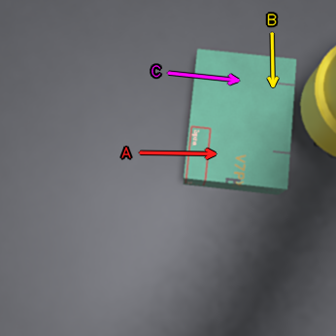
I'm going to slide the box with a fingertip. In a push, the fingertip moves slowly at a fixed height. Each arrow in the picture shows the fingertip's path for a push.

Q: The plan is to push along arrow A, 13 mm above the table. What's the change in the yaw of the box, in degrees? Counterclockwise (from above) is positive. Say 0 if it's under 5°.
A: 9
